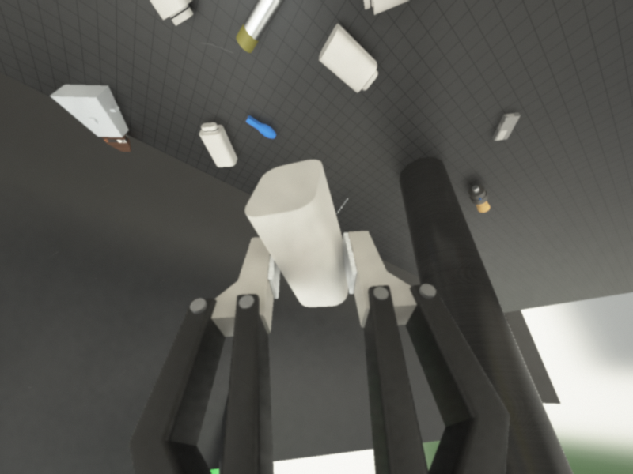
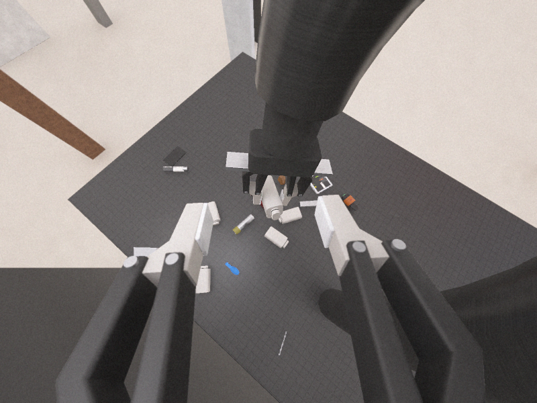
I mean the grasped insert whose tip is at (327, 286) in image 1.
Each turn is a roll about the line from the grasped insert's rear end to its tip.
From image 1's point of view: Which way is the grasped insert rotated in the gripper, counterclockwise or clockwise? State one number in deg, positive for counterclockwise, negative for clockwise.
-10.1
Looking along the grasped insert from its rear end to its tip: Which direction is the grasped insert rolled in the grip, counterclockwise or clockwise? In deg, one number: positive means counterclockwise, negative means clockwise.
-10.1
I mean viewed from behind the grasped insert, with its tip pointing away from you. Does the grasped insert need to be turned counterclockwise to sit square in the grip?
yes
